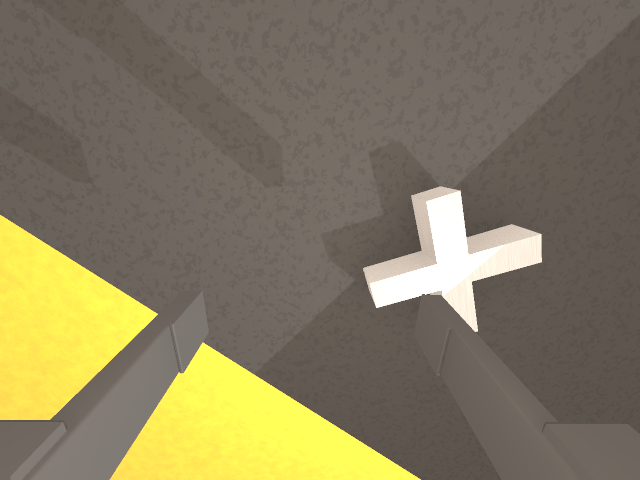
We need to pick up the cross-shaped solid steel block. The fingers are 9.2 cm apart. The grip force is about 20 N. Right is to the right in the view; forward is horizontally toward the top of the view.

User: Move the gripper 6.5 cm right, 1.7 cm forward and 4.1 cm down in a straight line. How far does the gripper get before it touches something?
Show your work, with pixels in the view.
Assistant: Path of the gripper's tip: (312, 313) to (426, 244)
Height above the table: 5.1 cm to 1.0 cm
After 6.0 cm, a finger hits the cross-shaped solid steel block at (490, 248).
Answer: About 6.0 cm
